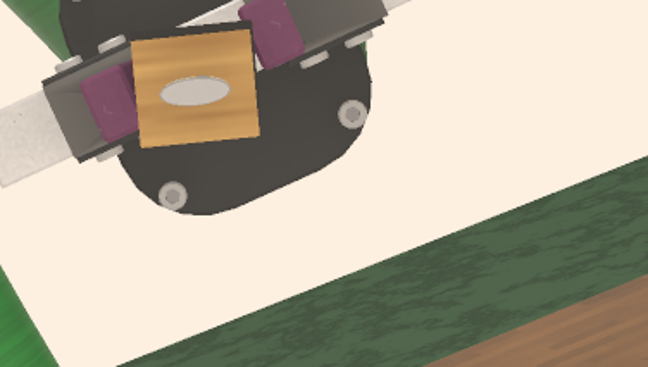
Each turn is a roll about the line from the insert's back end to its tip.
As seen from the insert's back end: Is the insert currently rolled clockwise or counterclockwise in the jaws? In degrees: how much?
Counterclockwise, 19 degrees
